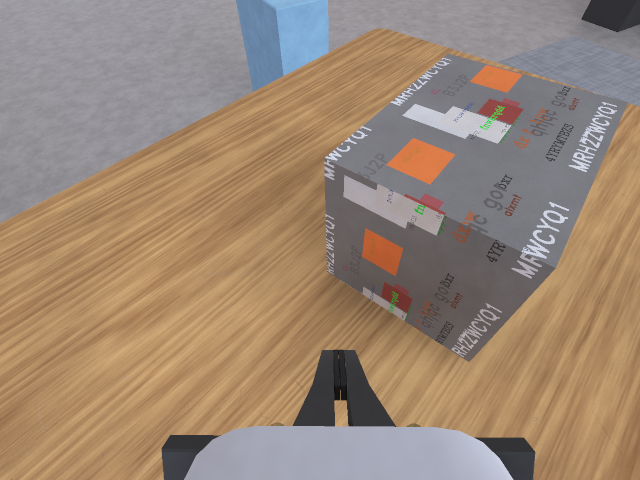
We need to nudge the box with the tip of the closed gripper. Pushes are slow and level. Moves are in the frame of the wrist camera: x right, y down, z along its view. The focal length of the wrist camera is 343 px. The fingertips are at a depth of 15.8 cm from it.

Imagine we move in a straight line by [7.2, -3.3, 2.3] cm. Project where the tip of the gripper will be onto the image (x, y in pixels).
[473, 279]

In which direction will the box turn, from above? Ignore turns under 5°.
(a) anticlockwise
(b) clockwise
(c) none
a

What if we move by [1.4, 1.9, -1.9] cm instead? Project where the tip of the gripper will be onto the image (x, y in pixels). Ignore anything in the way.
[374, 419]

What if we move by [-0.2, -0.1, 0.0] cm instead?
[334, 352]

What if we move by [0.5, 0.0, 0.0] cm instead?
[350, 355]

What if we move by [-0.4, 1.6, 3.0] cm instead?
[327, 365]

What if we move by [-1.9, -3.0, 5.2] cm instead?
[303, 278]

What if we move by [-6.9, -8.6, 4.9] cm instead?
[220, 186]
